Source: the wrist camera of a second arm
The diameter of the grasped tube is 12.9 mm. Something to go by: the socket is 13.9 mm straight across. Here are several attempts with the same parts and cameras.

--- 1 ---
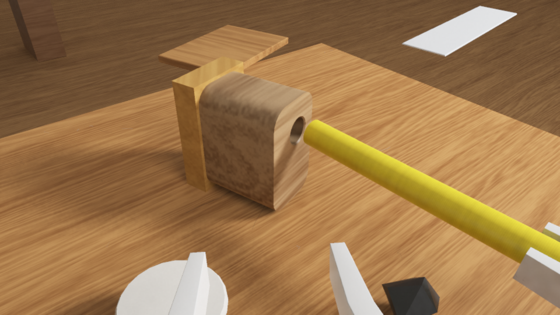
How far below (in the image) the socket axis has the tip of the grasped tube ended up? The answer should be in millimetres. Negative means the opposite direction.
-1.6

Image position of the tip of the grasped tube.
(312, 132)

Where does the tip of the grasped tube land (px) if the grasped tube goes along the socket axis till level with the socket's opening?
(298, 127)

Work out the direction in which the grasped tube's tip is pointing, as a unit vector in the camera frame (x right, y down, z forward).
[-0.70, -0.44, 0.57]

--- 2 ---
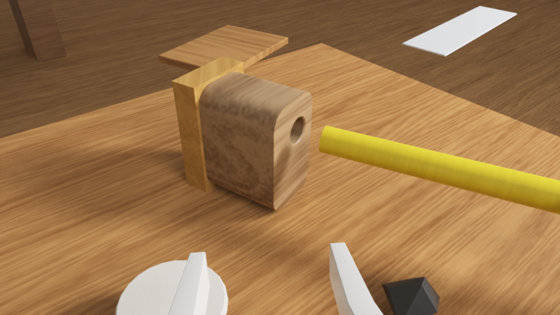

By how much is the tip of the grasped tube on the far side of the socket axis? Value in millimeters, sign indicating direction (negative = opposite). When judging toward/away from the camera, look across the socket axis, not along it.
-2.9

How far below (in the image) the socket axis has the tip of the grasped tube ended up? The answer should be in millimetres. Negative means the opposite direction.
-0.2

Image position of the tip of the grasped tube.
(323, 139)

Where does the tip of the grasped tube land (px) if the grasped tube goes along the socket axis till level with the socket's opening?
(295, 129)

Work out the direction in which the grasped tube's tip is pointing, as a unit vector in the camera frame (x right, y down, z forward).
[-0.90, -0.25, 0.34]

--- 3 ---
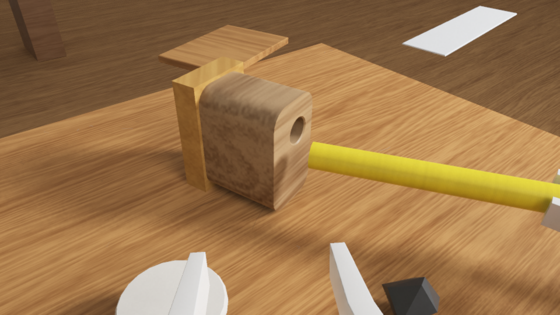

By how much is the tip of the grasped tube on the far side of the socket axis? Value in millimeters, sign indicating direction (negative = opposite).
-3.2

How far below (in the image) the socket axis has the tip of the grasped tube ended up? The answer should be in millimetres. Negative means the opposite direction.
8.9

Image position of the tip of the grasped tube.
(311, 155)

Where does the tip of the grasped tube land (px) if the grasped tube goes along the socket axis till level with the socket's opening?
(289, 147)

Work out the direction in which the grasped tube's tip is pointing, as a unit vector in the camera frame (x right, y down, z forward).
[-0.95, -0.18, 0.24]

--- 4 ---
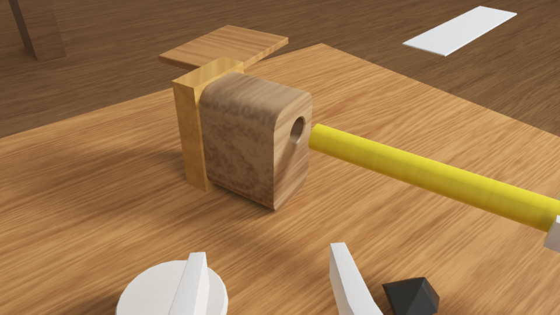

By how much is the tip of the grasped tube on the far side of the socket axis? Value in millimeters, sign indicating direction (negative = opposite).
0.0

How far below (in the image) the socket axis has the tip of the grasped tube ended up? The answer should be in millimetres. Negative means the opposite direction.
0.0

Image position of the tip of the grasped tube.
(314, 136)

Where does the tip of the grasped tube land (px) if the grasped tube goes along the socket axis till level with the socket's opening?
(297, 130)

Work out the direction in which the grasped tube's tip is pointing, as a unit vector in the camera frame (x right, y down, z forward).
[-0.84, -0.32, 0.44]

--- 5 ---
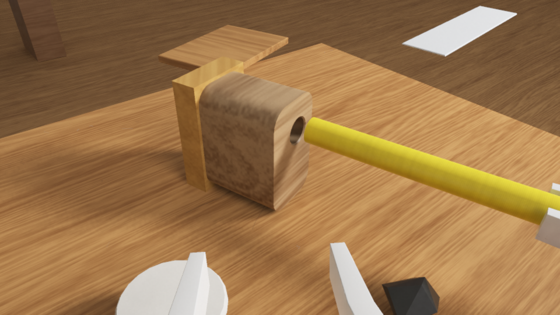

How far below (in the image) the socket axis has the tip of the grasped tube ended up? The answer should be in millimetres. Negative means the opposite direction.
-2.4

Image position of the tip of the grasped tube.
(310, 129)

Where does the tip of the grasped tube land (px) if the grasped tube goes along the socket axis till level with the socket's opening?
(299, 126)

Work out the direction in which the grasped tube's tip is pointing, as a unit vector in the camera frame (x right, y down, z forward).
[-0.84, -0.33, 0.43]

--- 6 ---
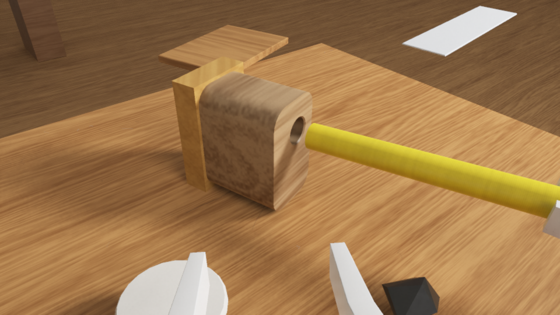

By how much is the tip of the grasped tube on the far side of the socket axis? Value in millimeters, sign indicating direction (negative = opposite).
0.2

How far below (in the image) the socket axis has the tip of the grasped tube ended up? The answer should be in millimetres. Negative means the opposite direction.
0.3

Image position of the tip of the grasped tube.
(311, 136)

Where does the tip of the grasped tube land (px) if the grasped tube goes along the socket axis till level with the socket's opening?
(297, 131)

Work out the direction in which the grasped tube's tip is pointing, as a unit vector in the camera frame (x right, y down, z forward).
[-0.85, -0.27, 0.46]

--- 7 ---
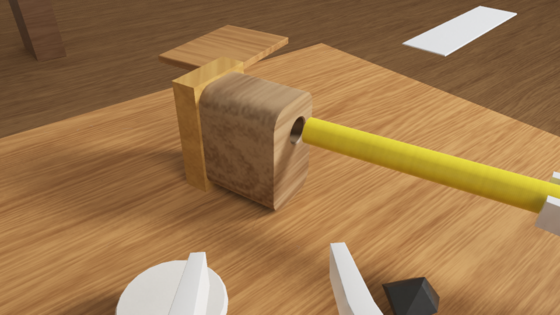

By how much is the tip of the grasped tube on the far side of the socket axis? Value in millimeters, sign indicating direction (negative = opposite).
-1.4

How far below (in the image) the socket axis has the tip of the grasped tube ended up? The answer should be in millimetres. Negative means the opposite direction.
-1.9

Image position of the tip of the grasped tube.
(307, 130)

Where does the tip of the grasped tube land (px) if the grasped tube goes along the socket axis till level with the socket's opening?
(297, 126)

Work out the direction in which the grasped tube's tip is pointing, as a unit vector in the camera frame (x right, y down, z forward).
[-0.87, -0.29, 0.39]

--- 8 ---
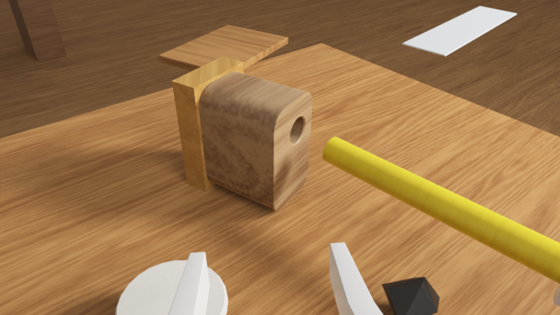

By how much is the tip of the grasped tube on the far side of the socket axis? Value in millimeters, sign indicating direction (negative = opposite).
3.3

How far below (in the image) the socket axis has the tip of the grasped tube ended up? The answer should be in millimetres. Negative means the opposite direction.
3.2

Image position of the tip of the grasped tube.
(330, 149)

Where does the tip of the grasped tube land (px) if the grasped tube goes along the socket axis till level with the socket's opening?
(298, 137)

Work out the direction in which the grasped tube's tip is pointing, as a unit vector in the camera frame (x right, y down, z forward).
[-0.73, -0.42, 0.54]
